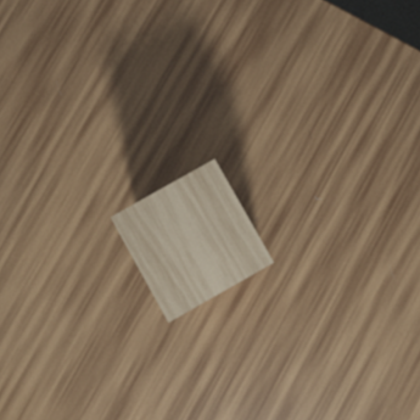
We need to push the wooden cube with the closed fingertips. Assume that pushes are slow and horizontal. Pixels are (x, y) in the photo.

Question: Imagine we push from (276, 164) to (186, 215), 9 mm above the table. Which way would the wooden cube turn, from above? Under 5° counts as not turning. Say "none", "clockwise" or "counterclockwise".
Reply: counterclockwise

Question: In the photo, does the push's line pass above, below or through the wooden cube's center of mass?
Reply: Above it

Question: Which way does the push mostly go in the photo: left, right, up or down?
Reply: left
